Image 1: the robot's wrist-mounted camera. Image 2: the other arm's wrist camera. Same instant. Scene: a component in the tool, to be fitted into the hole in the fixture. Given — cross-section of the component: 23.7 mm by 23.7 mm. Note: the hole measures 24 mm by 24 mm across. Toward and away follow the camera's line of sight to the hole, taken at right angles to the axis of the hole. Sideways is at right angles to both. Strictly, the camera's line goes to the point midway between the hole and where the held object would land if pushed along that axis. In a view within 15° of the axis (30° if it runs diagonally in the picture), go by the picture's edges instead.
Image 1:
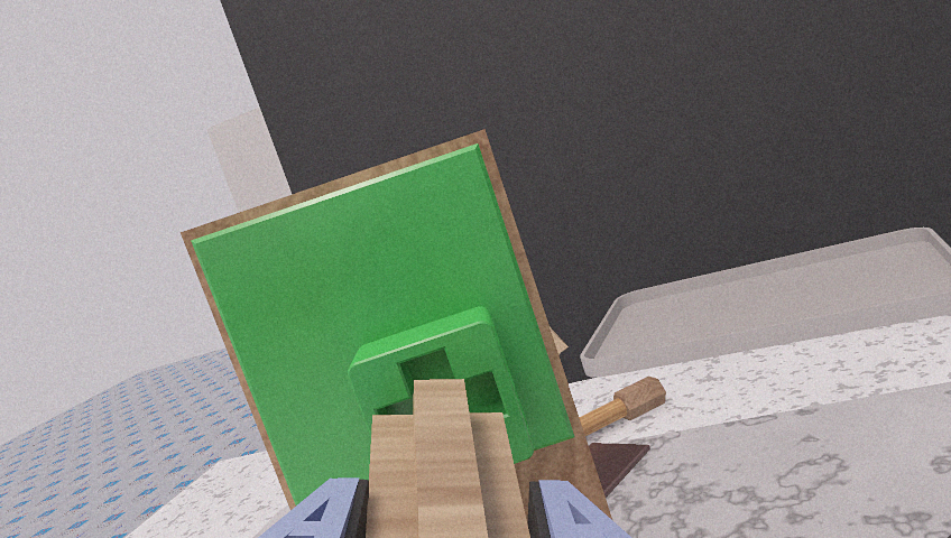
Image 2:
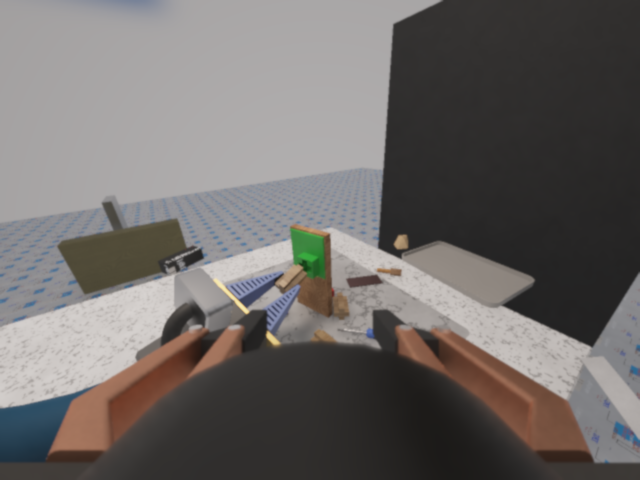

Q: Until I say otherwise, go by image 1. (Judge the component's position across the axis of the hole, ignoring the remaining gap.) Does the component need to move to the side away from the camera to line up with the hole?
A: No
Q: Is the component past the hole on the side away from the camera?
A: Yes
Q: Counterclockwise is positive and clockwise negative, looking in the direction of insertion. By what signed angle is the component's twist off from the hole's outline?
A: -20°
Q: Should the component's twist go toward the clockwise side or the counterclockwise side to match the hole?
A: counterclockwise
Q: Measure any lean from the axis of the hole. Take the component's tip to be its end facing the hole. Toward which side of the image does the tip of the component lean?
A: Left
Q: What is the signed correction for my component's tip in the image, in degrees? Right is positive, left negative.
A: 5°
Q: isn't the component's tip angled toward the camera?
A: yes
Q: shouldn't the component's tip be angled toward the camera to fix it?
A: no
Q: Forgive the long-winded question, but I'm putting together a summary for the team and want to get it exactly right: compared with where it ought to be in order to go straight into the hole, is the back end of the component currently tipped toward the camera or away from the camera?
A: Away
